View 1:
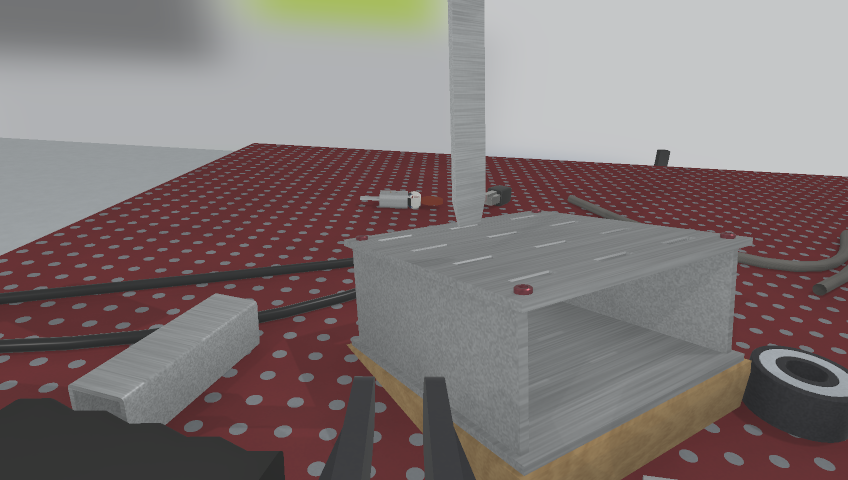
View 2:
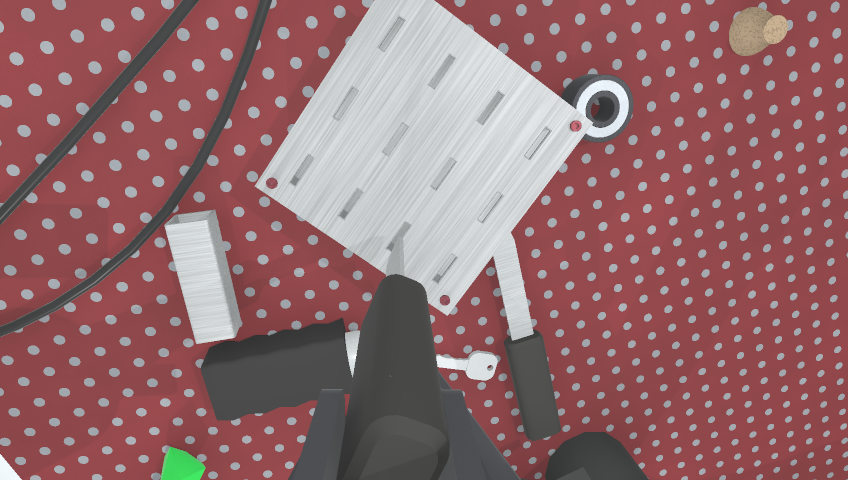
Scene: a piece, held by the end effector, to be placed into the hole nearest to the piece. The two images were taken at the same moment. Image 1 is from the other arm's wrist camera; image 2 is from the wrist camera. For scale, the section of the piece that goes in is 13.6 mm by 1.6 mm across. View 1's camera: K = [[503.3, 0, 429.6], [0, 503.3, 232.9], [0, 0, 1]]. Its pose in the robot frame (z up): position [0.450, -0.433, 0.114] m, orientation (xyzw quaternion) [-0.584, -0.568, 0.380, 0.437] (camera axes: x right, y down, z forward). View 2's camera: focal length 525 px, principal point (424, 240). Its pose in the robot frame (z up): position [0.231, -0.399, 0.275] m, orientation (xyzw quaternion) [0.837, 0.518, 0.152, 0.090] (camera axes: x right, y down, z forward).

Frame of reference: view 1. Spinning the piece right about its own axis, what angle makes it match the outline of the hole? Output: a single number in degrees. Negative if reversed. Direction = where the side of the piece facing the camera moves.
-12
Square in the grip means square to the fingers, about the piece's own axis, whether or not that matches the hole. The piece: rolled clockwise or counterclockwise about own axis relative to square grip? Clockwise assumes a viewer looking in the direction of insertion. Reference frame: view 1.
clockwise
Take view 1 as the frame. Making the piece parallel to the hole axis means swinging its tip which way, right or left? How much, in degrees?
right, 1 degree
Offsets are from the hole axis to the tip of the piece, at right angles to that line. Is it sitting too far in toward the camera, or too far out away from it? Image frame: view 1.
Too far in toward the camera
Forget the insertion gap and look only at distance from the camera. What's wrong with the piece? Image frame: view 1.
Too close to the camera.
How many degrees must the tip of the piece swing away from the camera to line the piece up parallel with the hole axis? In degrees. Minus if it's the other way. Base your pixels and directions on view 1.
-3
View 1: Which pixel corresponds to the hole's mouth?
(475, 260)
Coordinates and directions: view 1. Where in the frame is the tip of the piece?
(469, 224)
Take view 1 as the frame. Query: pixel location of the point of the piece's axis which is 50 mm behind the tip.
(467, 52)
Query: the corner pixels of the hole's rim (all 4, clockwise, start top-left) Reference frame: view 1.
(454, 263), (491, 255), (496, 257), (459, 264)
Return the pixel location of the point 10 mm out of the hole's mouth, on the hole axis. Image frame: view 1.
(474, 228)
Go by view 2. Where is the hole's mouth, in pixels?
(398, 237)
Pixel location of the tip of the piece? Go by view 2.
(394, 246)
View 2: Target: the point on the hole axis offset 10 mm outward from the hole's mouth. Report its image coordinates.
(397, 241)
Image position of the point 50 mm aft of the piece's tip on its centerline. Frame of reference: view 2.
(394, 286)
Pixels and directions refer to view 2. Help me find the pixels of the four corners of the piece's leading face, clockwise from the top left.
(398, 235), (400, 236), (391, 256), (389, 256)
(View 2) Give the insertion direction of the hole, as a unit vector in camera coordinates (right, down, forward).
[-0.02, -0.21, 0.98]
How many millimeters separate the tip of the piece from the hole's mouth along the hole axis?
12 mm
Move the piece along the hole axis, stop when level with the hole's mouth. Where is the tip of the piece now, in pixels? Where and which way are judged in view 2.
(395, 240)
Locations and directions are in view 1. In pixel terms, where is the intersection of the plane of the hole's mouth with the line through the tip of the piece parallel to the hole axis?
(470, 261)
